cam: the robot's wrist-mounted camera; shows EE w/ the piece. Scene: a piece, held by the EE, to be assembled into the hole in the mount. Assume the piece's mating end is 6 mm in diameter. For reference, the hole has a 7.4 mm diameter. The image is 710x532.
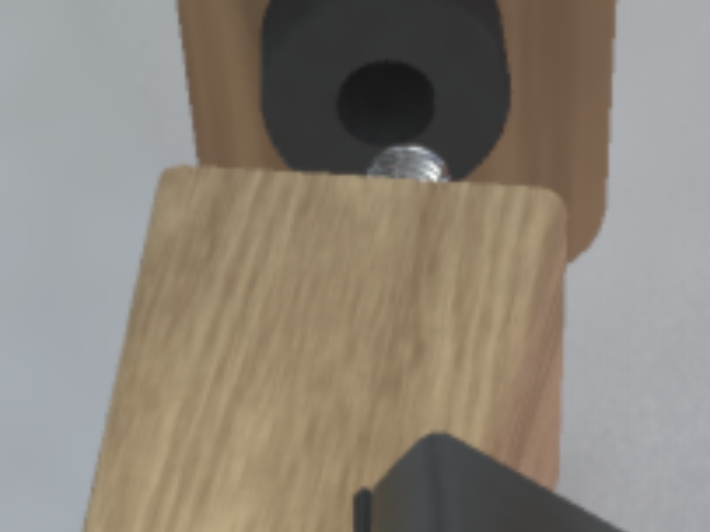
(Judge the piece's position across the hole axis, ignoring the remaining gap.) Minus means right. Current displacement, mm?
-1 mm
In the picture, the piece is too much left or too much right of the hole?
Too much right
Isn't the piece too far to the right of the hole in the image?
Yes
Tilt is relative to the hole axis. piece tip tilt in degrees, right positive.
12
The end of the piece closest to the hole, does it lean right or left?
It leans right.
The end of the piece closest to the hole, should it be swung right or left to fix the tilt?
It should be swung left.
